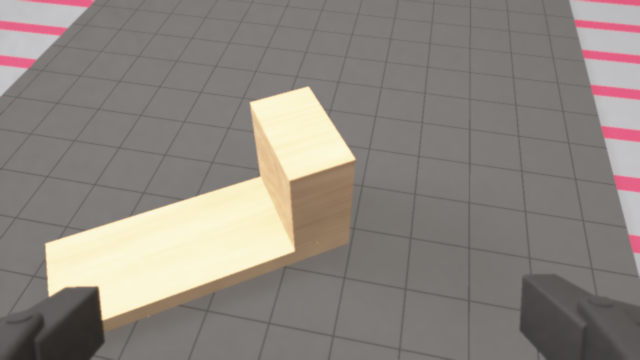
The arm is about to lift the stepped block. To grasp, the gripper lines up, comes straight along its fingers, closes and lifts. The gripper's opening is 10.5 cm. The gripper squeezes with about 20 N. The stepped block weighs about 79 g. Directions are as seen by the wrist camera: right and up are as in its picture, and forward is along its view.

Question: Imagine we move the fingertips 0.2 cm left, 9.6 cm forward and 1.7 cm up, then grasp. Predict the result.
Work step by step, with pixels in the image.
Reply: Open fingertips: (195, 216) and (428, 211)
Their height above the table: 2.3 cm
Way in: clear.
The fingers overlap it by 1.8 cm from their tips.
Width at the pads: 3.1 cm
Once gripped, the pads press on it about 10° from head-on.
Weight: about 79 g
Center of mass: (251, 206)
The pads can hold that.
Answer: It's held firmly, and lifts cleanly.

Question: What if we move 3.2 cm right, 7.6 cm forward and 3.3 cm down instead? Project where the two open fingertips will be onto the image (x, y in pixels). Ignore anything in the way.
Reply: (264, 342) and (519, 335)
